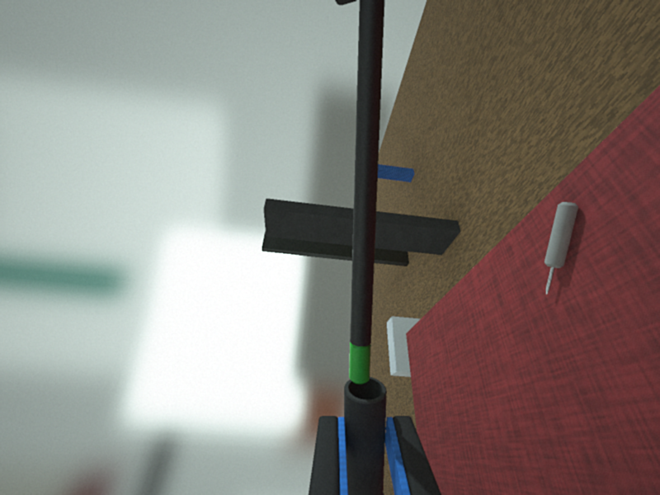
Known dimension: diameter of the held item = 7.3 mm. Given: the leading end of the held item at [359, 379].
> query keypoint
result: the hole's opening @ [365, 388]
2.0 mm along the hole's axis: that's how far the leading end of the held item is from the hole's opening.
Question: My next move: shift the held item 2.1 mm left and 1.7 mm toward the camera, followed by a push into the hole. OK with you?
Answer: Not yet. That move goes the wrong way. Shift the held item 2.1 mm right and 1.7 mm toward the camera. Then push it straight in.

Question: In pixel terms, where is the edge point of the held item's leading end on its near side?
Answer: [359, 384]

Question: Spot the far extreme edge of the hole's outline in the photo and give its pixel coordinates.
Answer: [365, 377]

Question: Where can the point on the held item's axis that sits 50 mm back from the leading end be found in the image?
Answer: [364, 238]

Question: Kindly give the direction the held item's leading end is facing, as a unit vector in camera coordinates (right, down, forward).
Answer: [-0.02, 0.99, 0.16]
